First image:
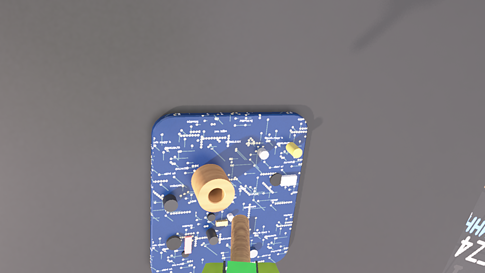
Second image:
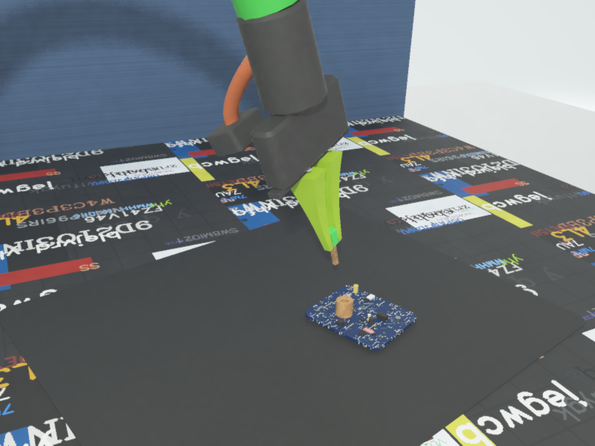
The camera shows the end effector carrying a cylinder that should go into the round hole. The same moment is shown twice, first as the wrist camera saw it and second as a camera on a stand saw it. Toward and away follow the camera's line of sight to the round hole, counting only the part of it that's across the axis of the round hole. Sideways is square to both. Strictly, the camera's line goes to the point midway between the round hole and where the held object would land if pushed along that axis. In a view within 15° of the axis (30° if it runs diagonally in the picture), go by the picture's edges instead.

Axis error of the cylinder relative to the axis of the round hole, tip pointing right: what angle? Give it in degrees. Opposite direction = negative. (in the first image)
16

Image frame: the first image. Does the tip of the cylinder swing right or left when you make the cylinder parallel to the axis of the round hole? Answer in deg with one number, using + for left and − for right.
16

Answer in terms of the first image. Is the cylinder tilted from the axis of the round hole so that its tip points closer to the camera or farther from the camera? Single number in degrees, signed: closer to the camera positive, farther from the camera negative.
-7

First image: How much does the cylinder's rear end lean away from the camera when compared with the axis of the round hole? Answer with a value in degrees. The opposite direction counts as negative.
-7

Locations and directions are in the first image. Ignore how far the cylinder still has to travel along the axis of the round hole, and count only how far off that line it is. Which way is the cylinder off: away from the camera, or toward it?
toward

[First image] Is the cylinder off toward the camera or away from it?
toward
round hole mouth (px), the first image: (216, 195)
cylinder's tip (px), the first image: (240, 221)
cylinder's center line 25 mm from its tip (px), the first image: (240, 270)
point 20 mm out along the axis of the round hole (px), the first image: (228, 219)
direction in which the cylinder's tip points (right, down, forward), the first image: [-0.01, -0.39, 0.92]
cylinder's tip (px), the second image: (335, 262)
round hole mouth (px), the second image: (344, 300)
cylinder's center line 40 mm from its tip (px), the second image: (330, 232)
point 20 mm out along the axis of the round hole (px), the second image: (346, 283)
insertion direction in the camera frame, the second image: [-0.03, 0.91, 0.42]
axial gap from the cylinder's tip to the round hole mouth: 40 mm
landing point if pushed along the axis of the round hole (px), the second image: (333, 296)
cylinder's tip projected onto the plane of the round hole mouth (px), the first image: (212, 172)
